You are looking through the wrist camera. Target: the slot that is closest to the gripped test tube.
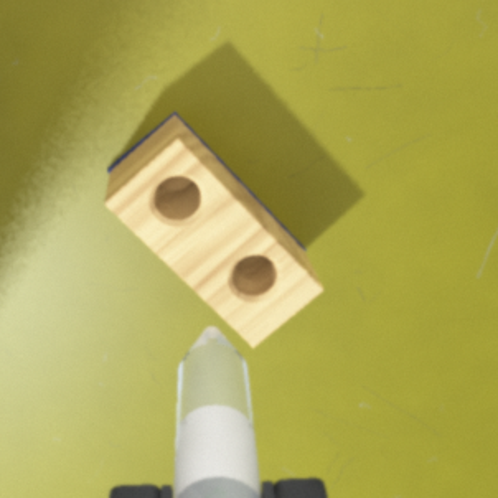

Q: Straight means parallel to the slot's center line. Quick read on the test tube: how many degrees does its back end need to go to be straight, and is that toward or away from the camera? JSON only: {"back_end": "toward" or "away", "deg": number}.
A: {"back_end": "toward", "deg": 1.9}

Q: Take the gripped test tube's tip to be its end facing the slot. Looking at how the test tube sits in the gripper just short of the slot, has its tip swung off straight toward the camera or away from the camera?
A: Its tip has swung 1.9° toward the camera.

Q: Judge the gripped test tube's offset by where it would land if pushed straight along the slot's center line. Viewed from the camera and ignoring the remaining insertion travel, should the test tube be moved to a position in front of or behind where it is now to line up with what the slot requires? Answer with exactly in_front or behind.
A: in_front

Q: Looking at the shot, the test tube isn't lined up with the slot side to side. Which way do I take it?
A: Left

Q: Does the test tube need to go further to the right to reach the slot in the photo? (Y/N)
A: N

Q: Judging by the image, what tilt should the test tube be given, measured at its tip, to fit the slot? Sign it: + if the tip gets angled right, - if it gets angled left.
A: -4.3°

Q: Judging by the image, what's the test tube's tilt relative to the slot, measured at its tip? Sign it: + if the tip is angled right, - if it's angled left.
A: 4.3°

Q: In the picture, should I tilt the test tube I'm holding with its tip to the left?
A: Yes
